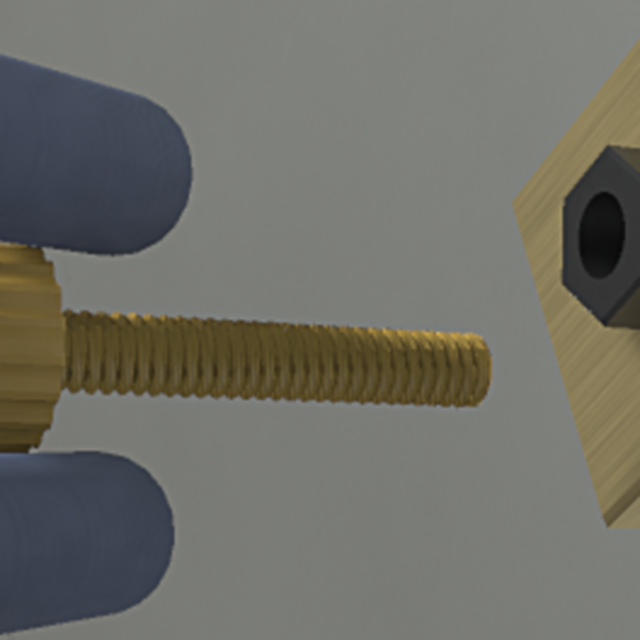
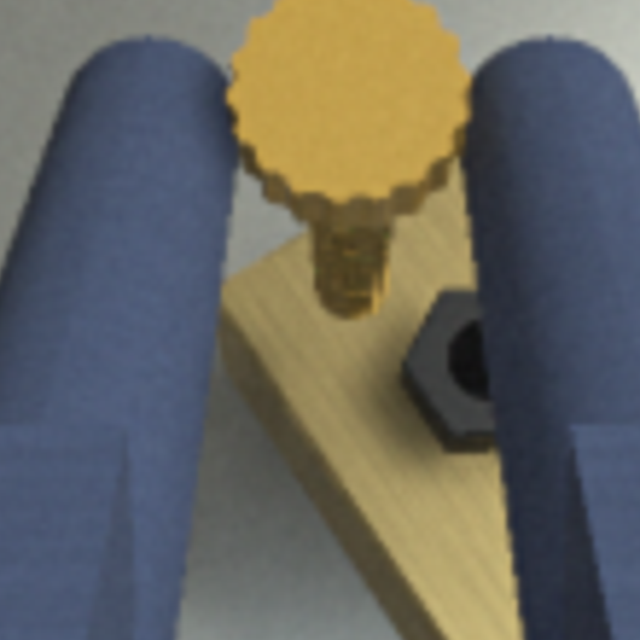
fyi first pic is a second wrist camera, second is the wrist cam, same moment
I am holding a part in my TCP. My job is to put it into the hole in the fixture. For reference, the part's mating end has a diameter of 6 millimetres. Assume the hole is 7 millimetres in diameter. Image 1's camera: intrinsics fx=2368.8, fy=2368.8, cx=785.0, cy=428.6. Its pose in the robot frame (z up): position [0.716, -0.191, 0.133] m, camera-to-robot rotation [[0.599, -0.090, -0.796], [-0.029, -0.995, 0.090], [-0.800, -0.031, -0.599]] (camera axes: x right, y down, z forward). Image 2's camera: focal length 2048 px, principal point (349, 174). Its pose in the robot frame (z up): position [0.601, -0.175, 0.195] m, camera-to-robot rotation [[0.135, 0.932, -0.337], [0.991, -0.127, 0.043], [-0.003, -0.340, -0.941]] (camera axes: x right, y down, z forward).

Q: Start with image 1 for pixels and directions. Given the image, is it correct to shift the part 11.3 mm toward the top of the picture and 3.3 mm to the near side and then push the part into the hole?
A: Yes. It's already straight, so go ahead.
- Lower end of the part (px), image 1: (474, 370)
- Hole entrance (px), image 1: (601, 235)
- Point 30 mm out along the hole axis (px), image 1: (244, 201)
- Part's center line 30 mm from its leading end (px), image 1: (100, 353)
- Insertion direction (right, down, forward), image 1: [0.80, 0.03, 0.60]
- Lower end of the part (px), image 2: (351, 285)
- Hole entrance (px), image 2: (489, 359)
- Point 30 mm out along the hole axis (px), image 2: (517, 246)
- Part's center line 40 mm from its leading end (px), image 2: (348, 93)
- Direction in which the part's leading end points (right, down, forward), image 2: [0.01, 0.34, 0.94]
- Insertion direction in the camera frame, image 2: [0.00, 0.34, 0.94]
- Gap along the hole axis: 8.6 mm
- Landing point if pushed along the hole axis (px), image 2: (352, 315)
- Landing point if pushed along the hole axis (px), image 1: (569, 375)
